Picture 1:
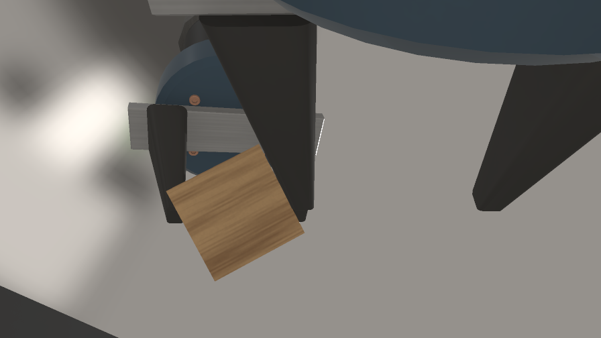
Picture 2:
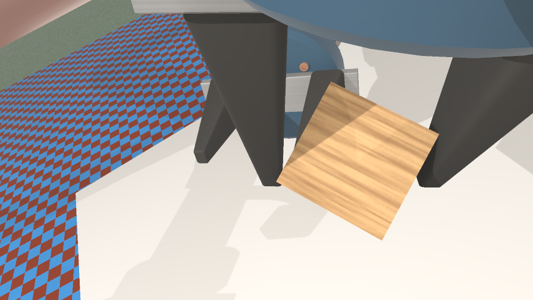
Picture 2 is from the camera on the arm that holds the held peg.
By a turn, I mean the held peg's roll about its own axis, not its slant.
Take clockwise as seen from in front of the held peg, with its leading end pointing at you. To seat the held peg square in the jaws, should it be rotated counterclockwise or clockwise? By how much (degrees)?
Clockwise, 29°
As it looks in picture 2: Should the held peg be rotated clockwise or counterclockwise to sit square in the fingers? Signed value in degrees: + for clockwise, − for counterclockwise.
-29
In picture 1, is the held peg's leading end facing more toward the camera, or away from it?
Toward
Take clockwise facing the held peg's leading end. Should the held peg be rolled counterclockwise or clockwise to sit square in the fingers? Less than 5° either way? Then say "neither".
Clockwise
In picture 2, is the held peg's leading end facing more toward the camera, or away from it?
Away
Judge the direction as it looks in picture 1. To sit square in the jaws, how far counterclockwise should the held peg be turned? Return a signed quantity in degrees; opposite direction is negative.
-29
